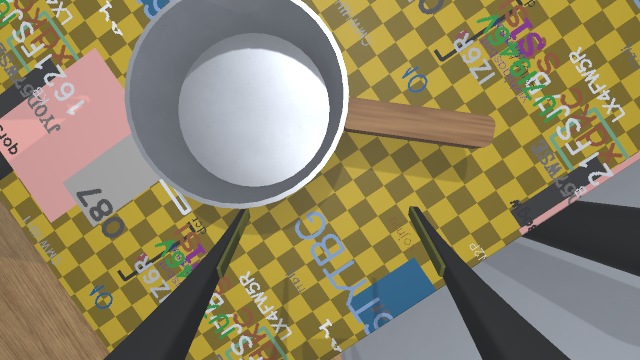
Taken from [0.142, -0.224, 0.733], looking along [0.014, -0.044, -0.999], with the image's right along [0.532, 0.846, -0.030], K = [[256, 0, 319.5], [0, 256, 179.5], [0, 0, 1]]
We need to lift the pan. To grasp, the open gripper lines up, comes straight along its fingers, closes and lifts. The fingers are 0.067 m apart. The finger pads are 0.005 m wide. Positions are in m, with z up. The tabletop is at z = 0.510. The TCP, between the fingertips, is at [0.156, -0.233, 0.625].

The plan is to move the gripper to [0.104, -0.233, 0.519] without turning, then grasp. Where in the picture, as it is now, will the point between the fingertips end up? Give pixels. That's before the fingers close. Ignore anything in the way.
[295, 137]

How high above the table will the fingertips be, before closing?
0.009 m

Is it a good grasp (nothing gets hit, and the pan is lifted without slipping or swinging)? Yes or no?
No
